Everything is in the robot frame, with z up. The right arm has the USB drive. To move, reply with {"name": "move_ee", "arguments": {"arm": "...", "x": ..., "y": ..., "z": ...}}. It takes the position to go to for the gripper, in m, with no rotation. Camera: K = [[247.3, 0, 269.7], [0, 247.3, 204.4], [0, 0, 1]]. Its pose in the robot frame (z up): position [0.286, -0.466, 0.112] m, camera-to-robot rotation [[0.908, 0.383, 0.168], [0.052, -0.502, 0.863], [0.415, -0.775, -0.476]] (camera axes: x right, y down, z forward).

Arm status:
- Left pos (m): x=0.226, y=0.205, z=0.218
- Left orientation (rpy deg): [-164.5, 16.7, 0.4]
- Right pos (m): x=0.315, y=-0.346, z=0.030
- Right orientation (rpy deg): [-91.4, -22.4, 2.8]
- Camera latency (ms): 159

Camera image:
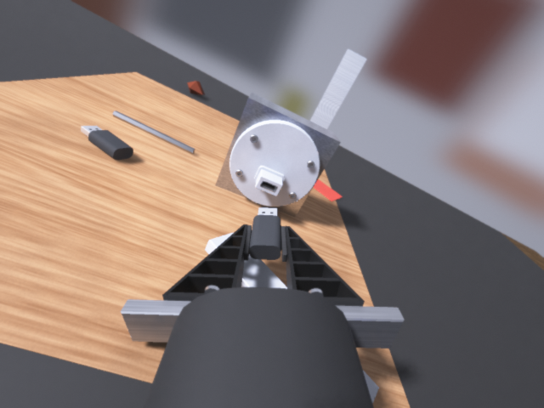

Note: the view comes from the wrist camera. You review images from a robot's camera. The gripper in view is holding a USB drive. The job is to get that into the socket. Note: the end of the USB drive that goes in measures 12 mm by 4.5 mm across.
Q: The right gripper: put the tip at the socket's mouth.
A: {"name": "move_ee", "arguments": {"arm": "right", "x": 0.314, "y": -0.311, "z": 0.030}}
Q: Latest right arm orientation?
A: [-91.4, -22.4, 2.8]
